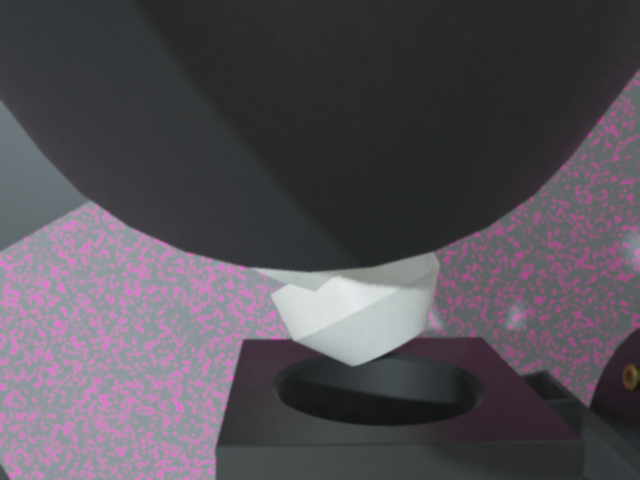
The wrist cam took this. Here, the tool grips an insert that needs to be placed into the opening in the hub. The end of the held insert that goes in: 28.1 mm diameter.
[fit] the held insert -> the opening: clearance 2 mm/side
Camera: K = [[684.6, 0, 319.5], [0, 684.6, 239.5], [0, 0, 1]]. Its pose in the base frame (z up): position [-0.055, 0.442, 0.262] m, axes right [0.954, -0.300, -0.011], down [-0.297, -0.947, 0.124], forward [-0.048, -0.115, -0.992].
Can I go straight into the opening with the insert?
No. Tilt the insert's rear end 29° right and 9° closer to the camera, pivoting on its tip. Shift the insert 1.9 mm left and 7.6 mm closer to the camera. Then push it straight in.

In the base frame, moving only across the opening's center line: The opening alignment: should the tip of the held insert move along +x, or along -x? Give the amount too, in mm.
2.4 mm -x

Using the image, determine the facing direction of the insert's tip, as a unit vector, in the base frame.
[0.18, -0.97, 0.17]

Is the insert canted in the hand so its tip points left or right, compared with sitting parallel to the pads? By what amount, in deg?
27° right

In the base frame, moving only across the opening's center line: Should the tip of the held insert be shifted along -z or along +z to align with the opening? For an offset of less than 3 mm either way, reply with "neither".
+z

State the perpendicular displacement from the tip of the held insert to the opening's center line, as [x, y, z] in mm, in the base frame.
[-2.4, 0.7, 7.4]
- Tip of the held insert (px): (388, 345)
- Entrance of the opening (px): (376, 383)
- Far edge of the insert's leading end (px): (391, 338)
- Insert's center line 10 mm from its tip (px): (361, 293)
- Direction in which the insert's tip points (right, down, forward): [0.46, 0.88, -0.07]
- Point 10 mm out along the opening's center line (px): (377, 322)
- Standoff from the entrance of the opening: 4.1 mm
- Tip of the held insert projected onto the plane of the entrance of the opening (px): (388, 368)
